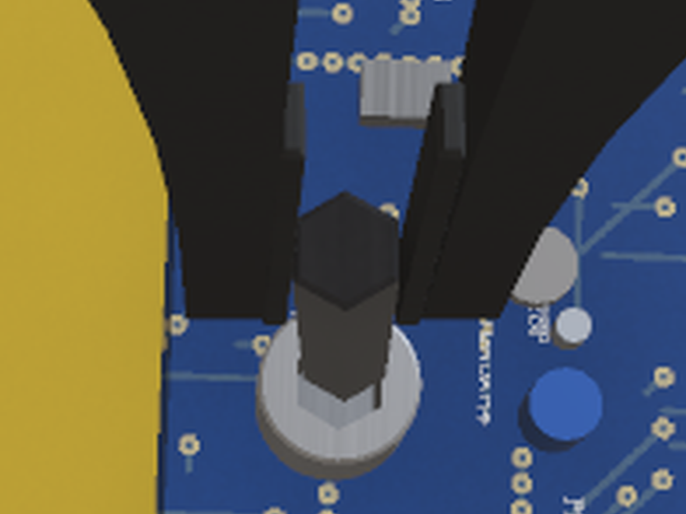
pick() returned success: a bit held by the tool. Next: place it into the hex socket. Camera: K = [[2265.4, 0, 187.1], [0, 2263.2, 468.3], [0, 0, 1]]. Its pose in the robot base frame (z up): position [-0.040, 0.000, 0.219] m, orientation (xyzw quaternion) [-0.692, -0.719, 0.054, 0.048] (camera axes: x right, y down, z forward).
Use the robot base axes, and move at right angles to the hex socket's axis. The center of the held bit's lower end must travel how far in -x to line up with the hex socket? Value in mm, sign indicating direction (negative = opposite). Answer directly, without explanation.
-1.2
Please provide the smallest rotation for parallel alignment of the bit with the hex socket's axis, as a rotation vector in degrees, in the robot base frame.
[-3, -3, 0]
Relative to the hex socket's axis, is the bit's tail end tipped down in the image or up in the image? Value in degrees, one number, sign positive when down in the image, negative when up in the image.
+3
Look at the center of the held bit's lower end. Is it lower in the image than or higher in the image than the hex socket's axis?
Higher
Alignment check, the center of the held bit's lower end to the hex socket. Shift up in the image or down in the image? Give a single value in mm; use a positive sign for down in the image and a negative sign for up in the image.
+1.2
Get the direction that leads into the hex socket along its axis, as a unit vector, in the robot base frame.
[0.00, 0.00, -1.00]
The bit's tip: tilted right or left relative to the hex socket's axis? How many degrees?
Right, 3°
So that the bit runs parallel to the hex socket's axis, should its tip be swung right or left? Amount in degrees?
Left, 3°
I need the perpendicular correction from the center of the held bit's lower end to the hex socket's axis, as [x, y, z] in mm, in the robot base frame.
[1.2, 0.0, 0.0]
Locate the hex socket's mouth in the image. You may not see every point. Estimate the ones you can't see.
(339, 382)
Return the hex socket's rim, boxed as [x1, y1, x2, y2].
[297, 337, 381, 427]
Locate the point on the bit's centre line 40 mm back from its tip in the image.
(345, 269)
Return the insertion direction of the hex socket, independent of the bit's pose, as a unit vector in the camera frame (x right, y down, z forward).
[0.01, 0.14, 0.99]
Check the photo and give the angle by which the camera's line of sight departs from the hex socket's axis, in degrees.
11°
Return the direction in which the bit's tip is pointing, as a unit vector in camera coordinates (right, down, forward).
[0.07, 0.10, 0.99]
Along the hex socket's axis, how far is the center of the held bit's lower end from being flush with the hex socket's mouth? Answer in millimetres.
Unclear when looking along the axis: about 0 to 14 mm. A look from the side would help.
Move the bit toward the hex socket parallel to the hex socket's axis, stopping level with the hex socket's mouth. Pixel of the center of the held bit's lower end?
(339, 368)
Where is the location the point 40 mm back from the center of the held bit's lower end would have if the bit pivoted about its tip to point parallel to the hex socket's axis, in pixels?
(380, 243)
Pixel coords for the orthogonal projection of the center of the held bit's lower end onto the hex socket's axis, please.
(343, 369)
